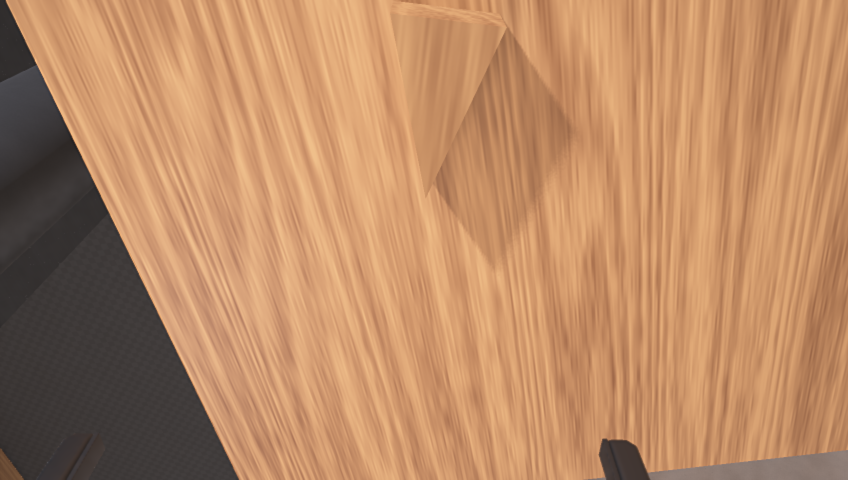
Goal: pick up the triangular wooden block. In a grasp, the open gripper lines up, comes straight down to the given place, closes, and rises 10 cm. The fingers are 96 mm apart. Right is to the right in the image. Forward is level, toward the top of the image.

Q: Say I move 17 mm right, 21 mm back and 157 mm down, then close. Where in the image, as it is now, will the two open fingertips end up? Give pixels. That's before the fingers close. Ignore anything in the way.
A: [319, 187] and [543, 190]

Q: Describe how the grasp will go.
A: The fingers miss it, and close on air.

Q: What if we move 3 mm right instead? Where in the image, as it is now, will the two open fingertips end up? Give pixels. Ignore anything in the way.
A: [120, 440] and [618, 446]

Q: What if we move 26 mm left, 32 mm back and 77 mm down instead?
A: [154, 323] and [448, 327]

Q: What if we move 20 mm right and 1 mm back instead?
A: [206, 443] and [701, 449]

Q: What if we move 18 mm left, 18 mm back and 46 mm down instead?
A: [129, 353] and [481, 357]

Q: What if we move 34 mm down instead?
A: [166, 329] and [565, 334]

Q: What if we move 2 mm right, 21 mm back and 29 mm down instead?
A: [184, 409] and [567, 414]

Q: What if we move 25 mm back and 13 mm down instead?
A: [156, 472] and [571, 477]

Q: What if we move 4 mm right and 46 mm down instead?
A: [197, 298] and [570, 303]
